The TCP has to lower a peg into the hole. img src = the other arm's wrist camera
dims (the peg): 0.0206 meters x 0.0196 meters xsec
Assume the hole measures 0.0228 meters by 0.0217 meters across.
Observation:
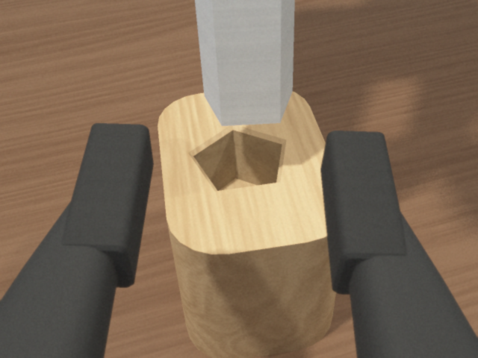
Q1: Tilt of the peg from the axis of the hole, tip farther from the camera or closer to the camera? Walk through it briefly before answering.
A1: Tip at [249, 101]
20 mm back along its center line: [246, 20]
If it were straight, that would be at [247, 22]
The difference has a component of 2.0 px farther from the camera
At about 2.42 px/mm, that's 2.0 / 2.42 = 0.8 mm
Its upper end leans asin(0.8 / 20) = 2° that way, so its tip points closer to the camera
Answer: closer
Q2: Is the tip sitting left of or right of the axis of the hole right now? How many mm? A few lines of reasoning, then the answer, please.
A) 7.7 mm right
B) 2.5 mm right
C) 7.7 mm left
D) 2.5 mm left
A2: Tip at [249, 101], hole at [240, 156]
Gap along the axis ≈ 15.9 mm
Pushed straight in, it lands at [250, 154]
Its miss has a component of 10.2 px right
Scale that way ≈ 4.04 px/mm
Offset = 10.2 / 4.04 = 2.5 mm
Answer: B
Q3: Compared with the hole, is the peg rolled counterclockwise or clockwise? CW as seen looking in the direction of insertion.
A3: clockwise
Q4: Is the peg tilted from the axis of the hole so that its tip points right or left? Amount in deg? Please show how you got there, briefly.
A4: Tip at [249, 101]
20 mm back along its center line: [246, 20]
If it were straight, that would be at [247, 22]
The difference has a component of 0.8 px left
At about 4.89 px/mm, that's 0.8 / 4.89 = 0.2 mm
Its upper end leans asin(0.2 / 20) = 1° that way, so its tip points right
Answer: right, 1°
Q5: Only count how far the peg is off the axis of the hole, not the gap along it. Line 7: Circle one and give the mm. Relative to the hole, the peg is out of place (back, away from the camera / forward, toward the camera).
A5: Back, away from the camera, 0.9 mm
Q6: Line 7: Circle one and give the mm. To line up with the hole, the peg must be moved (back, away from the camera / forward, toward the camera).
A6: Forward, toward the camera, 0.9 mm
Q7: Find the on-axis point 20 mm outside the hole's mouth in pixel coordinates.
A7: [237, 89]
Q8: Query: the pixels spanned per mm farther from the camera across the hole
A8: 2.7
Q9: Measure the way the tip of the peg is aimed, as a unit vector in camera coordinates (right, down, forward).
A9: [0.04, 0.74, 0.67]
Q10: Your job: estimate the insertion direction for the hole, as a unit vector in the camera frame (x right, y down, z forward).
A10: [0.03, 0.72, 0.70]
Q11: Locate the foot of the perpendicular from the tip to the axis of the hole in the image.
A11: [238, 104]
